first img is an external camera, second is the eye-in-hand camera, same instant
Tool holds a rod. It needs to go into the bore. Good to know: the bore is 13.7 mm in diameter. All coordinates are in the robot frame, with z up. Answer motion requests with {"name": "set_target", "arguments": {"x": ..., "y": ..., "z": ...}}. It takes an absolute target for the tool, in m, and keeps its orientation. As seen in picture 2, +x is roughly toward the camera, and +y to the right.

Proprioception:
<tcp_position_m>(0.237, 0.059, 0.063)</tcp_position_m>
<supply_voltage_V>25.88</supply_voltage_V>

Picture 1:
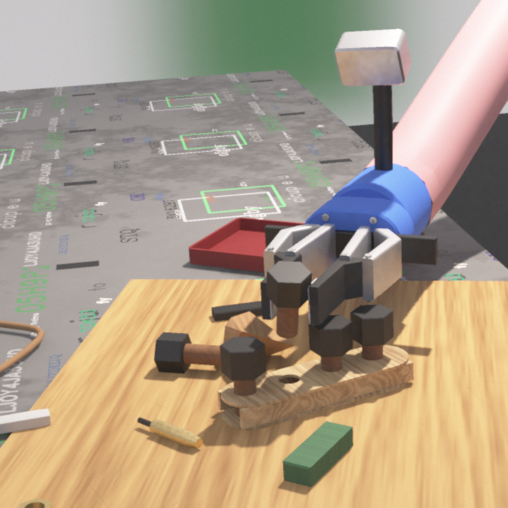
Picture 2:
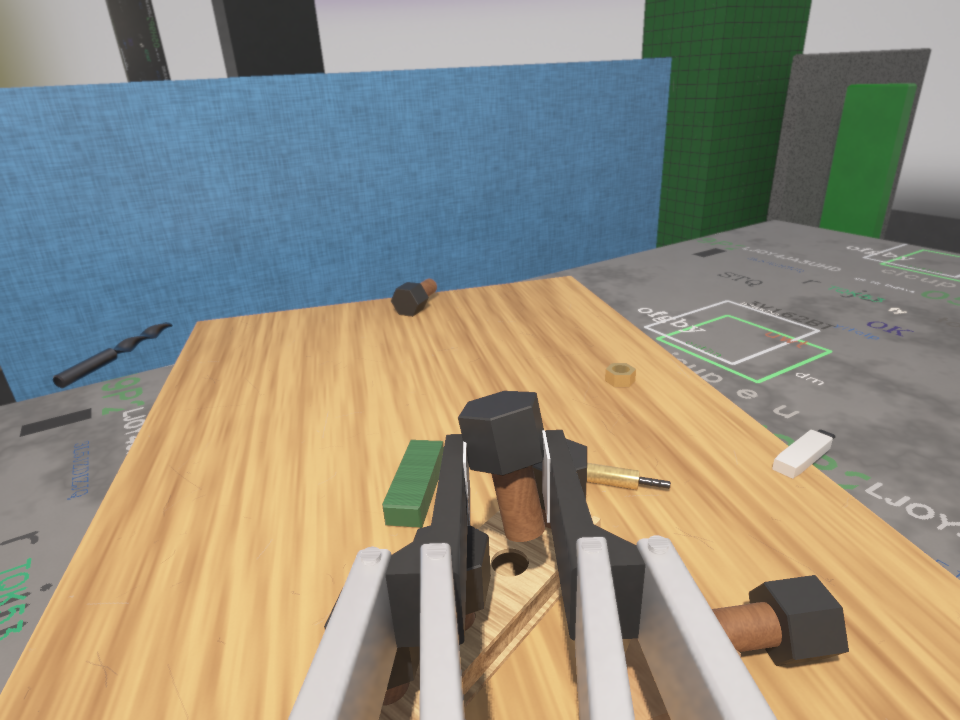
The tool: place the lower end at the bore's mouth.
{"name": "set_target", "arguments": {"x": 0.225, "y": 0.053, "z": 0.038}}
